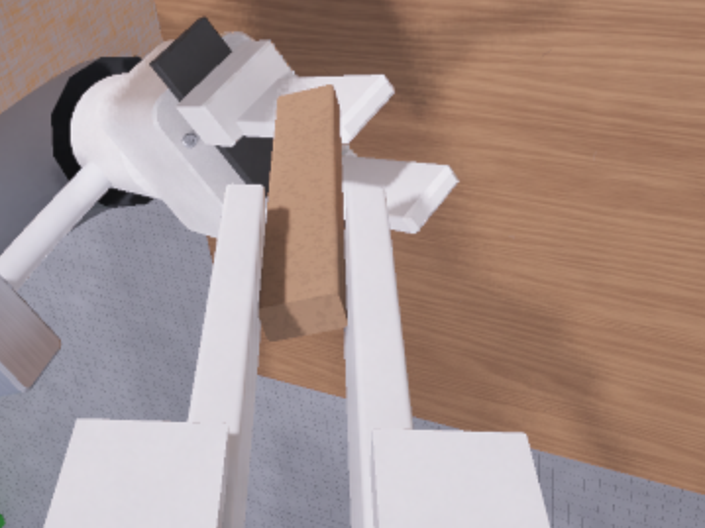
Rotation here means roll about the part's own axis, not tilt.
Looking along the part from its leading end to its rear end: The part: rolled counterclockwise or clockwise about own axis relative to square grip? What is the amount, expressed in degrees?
16.7° clockwise
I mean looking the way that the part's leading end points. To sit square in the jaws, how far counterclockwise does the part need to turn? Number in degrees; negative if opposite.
-16.7
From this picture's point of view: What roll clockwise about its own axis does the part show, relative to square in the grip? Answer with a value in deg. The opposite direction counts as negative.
-16.7
